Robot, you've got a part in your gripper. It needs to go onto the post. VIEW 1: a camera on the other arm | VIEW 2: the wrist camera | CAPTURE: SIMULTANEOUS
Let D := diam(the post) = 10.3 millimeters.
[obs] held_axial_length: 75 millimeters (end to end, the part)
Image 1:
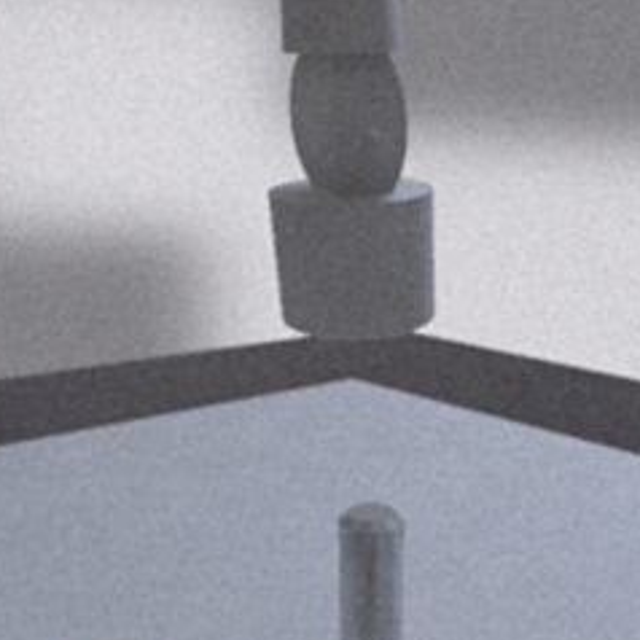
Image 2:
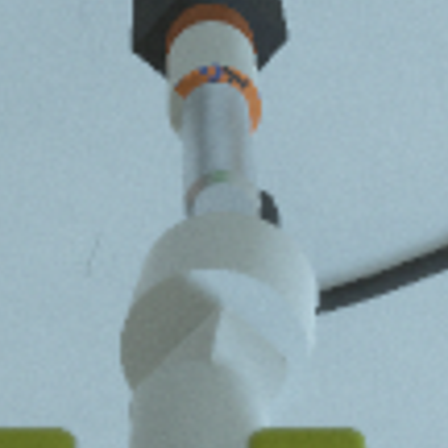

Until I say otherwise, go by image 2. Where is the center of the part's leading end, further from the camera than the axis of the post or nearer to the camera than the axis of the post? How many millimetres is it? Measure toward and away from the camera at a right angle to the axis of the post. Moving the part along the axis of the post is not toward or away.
1.8 mm nearer
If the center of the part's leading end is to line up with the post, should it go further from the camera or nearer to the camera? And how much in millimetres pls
1.8 mm further
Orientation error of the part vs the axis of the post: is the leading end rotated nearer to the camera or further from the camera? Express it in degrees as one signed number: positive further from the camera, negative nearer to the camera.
0.8
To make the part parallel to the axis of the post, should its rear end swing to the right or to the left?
right
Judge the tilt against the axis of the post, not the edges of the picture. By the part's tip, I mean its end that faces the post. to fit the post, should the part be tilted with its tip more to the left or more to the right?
left
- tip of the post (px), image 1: (371, 511)
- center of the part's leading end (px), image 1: (359, 316)
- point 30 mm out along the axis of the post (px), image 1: (371, 304)
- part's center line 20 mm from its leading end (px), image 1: (348, 151)
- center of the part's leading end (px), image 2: (227, 292)
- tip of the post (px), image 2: (222, 209)
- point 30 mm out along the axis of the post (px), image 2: (230, 312)
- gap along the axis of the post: 28.2 mm
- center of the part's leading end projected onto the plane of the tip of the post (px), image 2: (220, 197)
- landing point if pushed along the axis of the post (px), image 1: (360, 510)
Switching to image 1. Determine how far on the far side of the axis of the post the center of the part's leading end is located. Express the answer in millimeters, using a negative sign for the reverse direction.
0.5
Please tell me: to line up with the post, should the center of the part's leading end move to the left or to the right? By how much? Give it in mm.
1.7 mm right
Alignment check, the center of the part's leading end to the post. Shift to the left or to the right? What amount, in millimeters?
1.7 mm right
